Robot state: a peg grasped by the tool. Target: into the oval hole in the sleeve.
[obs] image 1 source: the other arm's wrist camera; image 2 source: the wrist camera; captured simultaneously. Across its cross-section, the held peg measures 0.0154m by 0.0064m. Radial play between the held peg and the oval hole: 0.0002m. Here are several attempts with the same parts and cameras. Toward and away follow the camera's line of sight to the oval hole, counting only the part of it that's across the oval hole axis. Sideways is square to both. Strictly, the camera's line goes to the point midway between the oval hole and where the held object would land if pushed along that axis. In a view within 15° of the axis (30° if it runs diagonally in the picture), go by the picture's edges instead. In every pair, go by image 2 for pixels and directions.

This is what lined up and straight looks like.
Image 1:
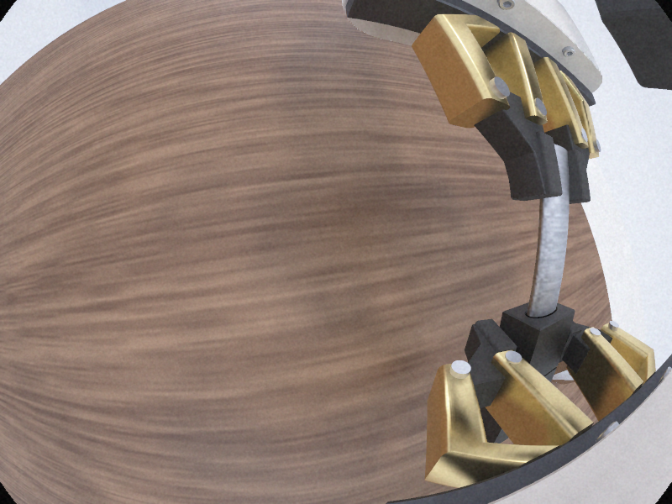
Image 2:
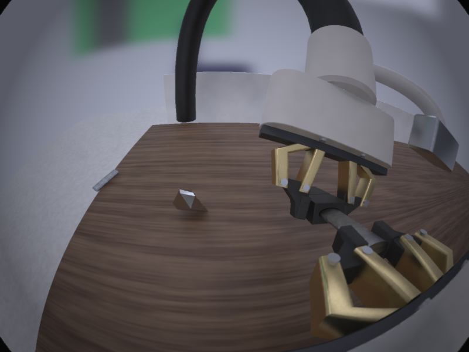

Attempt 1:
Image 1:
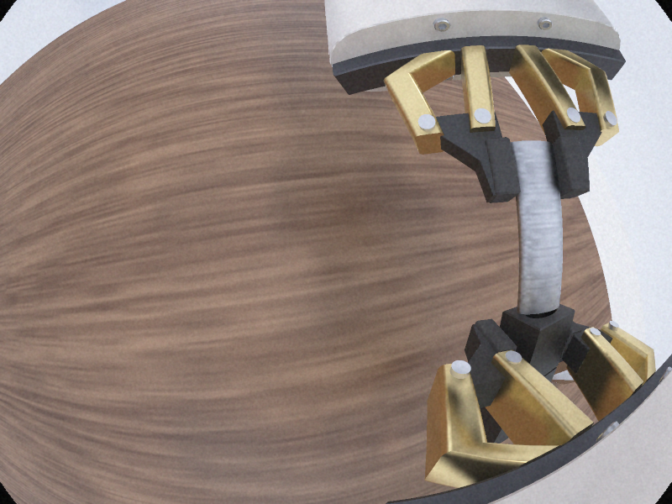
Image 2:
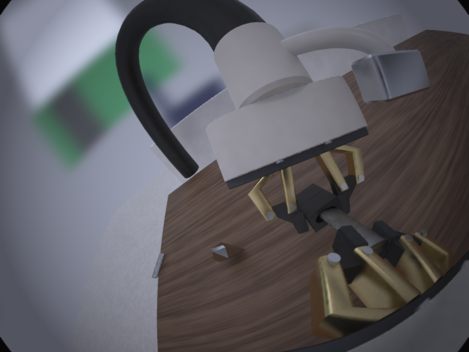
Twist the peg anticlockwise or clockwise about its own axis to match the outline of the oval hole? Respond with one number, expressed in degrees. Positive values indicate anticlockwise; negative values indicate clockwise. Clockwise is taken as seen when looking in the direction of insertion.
26.6

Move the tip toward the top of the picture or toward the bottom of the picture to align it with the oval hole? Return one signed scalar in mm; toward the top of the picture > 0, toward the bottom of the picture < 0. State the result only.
-2.1

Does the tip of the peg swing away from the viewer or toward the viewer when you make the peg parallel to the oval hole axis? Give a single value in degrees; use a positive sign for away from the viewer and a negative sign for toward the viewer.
6.3

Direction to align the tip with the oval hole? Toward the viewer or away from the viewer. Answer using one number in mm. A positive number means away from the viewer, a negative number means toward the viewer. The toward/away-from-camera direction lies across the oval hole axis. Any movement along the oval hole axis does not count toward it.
-0.8
